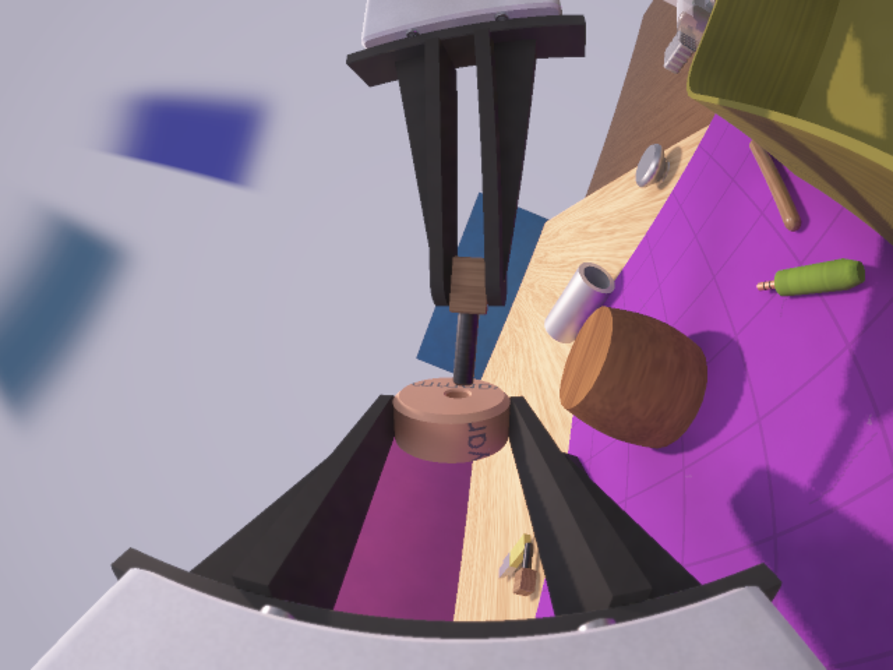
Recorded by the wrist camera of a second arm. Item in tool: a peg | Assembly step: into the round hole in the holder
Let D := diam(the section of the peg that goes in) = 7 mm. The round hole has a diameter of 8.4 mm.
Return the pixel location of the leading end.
(462, 384)
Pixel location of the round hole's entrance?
(457, 393)
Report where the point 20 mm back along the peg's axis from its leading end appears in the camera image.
(467, 324)
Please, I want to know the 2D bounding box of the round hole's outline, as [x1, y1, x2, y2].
[445, 389, 469, 397]
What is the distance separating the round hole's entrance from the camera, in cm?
13.0 cm
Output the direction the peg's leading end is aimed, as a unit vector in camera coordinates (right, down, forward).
[-0.08, 0.99, 0.07]
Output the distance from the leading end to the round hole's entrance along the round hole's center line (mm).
5.0 mm
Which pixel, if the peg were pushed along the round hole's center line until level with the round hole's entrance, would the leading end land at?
(462, 398)
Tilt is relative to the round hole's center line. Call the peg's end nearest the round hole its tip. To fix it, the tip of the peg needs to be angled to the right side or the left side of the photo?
It needs to be angled to the right side.
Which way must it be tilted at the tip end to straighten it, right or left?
right
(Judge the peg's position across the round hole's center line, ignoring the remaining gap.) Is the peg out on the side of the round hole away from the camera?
No
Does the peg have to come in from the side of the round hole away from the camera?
No
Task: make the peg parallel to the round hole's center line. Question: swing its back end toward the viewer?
Yes
